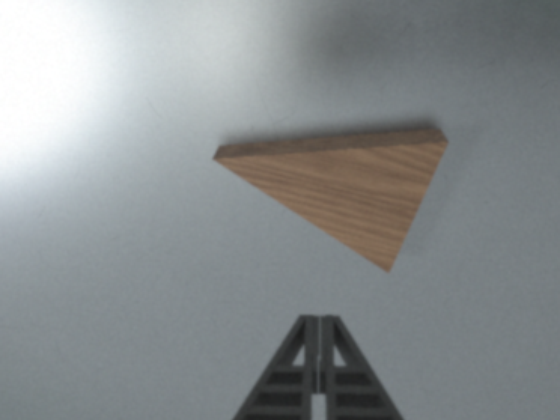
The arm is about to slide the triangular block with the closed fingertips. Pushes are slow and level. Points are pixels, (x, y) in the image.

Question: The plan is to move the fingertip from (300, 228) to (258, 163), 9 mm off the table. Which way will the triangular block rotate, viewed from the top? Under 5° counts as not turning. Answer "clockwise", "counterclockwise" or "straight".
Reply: clockwise
